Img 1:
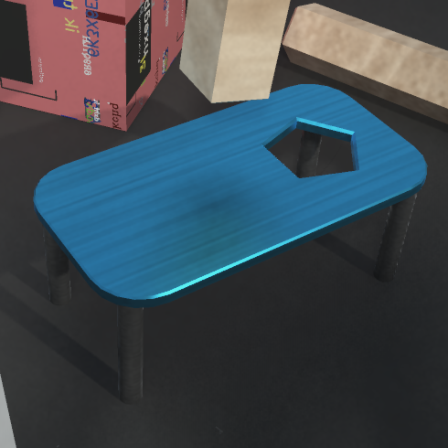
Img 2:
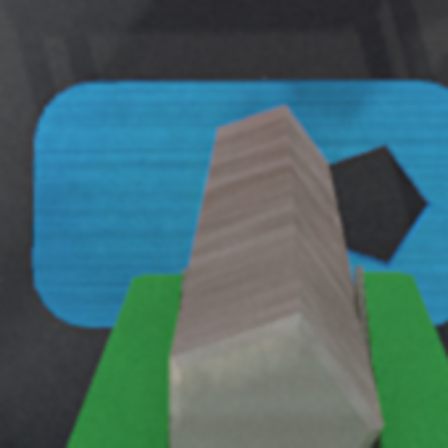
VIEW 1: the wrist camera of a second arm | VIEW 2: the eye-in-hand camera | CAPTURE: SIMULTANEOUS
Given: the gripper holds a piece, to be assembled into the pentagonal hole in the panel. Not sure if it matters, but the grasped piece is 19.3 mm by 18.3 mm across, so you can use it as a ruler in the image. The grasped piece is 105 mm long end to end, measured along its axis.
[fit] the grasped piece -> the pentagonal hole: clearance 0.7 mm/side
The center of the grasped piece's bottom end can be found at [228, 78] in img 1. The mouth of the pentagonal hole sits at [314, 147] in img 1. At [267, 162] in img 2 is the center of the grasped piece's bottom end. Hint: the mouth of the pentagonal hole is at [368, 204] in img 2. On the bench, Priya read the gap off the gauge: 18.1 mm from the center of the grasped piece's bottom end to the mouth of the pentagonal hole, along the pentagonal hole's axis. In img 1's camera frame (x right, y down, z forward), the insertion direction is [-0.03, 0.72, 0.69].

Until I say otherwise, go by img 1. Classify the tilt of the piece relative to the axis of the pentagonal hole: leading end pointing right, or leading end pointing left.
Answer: left
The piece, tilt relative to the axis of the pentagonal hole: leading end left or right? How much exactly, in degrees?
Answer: 5° left
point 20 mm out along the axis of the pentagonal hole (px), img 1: [327, 69]
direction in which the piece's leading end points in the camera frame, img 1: [-0.10, 0.66, 0.74]
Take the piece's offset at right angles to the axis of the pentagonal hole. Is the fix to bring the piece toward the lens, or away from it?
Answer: Away from the lens, 4 mm.
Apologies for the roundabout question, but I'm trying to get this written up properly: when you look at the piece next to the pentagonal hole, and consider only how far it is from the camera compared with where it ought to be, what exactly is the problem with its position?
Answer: It's too close to the camera
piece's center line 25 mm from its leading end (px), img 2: [267, 199]
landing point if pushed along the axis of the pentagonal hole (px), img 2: [269, 151]
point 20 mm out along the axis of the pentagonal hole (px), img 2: [375, 222]
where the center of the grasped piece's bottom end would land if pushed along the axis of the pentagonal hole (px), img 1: [222, 149]
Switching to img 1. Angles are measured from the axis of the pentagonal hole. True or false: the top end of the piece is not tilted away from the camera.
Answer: True
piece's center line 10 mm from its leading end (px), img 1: [235, 37]
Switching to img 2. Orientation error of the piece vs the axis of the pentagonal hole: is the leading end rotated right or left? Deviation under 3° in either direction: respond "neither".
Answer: neither
